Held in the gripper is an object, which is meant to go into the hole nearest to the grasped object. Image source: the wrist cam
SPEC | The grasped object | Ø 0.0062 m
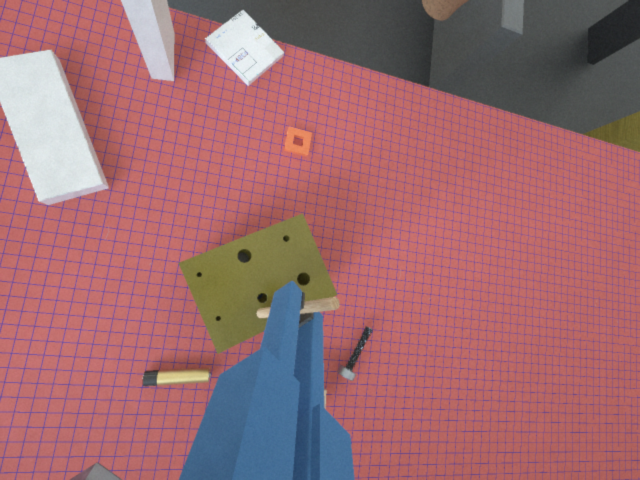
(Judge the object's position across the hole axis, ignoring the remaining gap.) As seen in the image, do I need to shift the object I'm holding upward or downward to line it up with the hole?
upward
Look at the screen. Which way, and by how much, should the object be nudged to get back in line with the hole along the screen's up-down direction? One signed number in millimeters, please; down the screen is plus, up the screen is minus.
-10 mm
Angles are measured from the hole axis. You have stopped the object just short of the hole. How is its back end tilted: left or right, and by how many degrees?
Right, 24.8°
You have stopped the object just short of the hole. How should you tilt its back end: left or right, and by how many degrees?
Left, 24.8°
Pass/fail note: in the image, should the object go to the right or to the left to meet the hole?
To the right
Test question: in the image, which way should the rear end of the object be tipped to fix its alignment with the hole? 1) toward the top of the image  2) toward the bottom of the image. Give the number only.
2
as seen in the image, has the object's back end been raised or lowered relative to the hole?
it's been raised.
